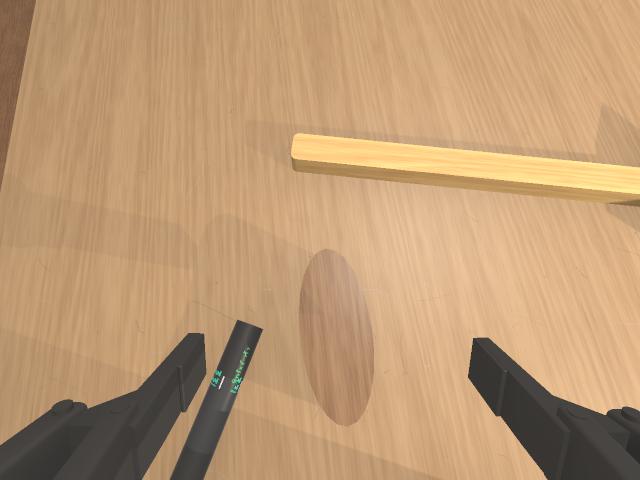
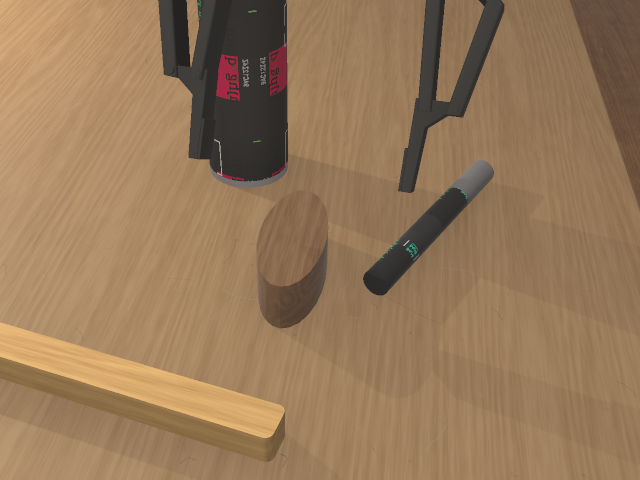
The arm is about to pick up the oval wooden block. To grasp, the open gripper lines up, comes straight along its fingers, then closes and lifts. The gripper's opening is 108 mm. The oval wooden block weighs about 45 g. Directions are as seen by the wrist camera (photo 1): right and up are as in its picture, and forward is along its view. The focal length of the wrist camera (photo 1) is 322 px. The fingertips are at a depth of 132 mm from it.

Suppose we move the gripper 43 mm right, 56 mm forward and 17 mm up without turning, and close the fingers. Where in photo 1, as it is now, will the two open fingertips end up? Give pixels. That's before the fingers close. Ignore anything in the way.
[314, 290] and [498, 293]

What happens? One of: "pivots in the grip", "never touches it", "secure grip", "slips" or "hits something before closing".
hits something before closing

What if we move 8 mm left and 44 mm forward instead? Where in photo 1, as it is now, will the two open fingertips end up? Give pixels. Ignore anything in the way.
[220, 325] and [418, 328]
